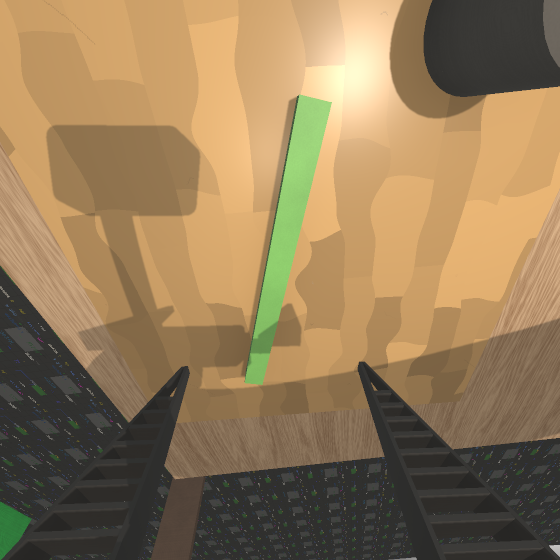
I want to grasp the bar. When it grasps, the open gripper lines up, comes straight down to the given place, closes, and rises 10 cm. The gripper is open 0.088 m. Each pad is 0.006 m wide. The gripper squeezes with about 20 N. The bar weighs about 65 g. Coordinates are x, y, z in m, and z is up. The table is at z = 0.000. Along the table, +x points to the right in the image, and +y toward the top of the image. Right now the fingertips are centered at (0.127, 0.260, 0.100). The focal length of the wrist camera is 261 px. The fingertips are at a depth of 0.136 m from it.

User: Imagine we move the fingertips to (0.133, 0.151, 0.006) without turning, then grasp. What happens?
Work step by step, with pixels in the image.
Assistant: Open fingertips: (237, 365) and (321, 363)
Their height above the table: 0.006 m
Way in: clear.
The fingers overlap it by 0.010 m from their tips.
Width at the pads: 0.018 m
Once gripped, the pads press on it about 5° from head-on.
Weight: about 65 g
Center of mass: (275, 279), 0.108 m horizontally from the middle of where it's gripped
The pads can hold that.
Answer: It's held firmly, and lifts cleanly.

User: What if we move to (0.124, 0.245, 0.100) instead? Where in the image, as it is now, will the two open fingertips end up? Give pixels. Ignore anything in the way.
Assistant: (188, 387) and (348, 383)

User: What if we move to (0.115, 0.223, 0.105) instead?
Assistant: (177, 420) and (330, 415)
